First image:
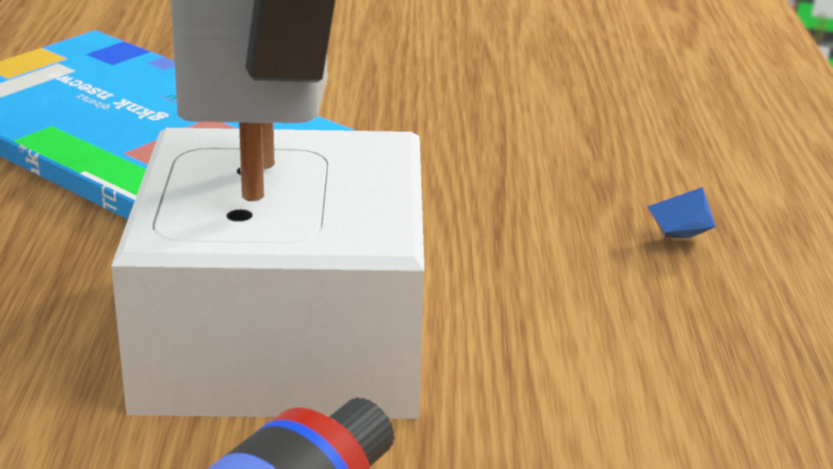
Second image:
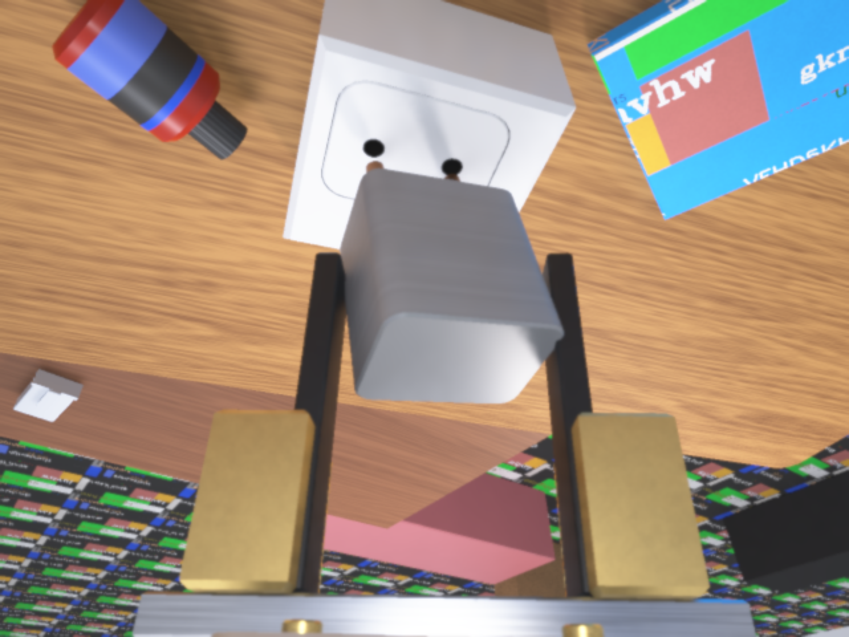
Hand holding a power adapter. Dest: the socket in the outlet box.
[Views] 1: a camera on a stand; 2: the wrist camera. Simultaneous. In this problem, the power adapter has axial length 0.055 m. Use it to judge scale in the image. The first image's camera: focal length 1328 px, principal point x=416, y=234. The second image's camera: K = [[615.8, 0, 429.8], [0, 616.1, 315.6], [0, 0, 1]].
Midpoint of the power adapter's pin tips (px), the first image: x=258, y=182
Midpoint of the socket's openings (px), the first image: x=244, y=192
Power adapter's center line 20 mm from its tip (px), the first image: x=255, y=84
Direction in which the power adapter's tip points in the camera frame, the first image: [-0.01, 0.93, 0.37]
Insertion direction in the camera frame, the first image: [-0.03, 0.87, 0.49]
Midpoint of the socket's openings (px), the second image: x=413, y=158
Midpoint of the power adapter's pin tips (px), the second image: x=413, y=173
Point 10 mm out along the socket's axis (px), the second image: x=414, y=185
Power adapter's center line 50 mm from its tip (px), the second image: x=453, y=344
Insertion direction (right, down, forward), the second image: [-0.03, -0.77, 0.64]
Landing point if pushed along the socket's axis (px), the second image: x=413, y=168
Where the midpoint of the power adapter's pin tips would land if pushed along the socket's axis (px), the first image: x=259, y=190
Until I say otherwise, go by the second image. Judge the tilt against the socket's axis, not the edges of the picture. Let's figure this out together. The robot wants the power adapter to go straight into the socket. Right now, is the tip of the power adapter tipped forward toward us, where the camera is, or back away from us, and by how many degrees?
Forward toward us, 2 degrees.
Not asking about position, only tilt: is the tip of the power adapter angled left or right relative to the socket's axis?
Left
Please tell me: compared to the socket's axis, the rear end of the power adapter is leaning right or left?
Right
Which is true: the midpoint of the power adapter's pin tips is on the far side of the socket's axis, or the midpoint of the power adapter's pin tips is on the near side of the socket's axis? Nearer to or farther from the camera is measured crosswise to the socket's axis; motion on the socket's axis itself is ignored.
Far side
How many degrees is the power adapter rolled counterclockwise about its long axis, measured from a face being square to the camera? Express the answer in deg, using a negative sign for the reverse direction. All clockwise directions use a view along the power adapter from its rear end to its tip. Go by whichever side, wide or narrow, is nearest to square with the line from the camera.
-28
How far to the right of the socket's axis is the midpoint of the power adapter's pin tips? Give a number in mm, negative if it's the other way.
-0.1
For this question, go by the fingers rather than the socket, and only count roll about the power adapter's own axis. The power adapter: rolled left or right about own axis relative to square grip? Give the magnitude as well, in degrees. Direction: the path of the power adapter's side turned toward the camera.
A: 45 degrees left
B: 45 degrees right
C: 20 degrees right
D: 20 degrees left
C
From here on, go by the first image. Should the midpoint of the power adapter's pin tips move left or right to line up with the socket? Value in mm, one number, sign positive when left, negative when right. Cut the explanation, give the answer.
2.9
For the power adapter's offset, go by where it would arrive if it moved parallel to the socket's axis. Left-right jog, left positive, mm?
2.9 mm
